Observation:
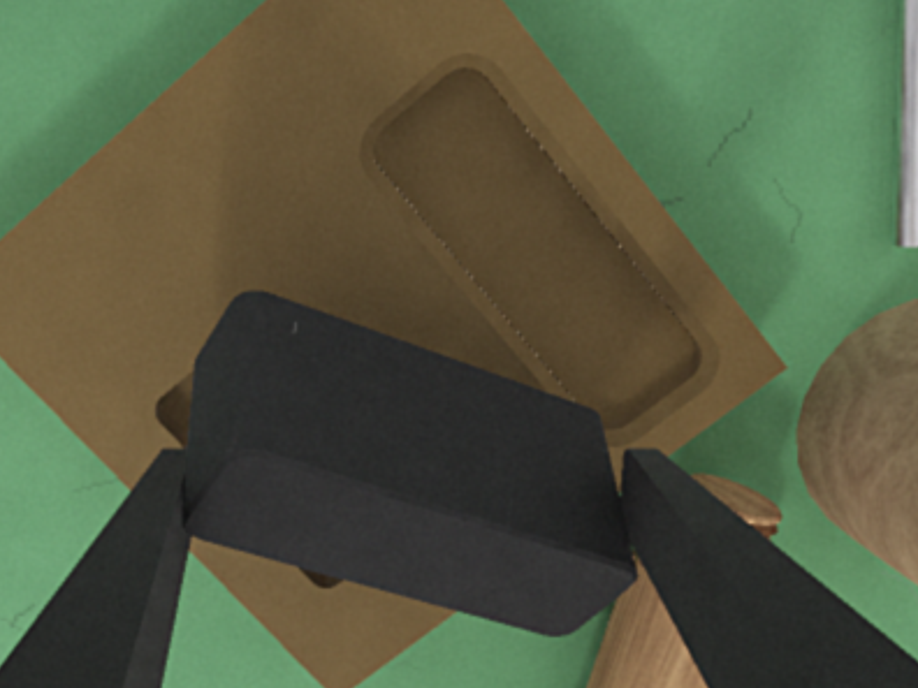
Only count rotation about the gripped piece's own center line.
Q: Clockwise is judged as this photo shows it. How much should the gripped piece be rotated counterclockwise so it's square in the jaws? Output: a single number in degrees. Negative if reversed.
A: 27

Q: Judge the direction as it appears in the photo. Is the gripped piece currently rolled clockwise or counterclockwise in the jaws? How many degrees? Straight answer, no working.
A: Clockwise, 27°

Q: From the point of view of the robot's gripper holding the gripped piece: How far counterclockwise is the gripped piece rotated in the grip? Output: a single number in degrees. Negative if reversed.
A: -27
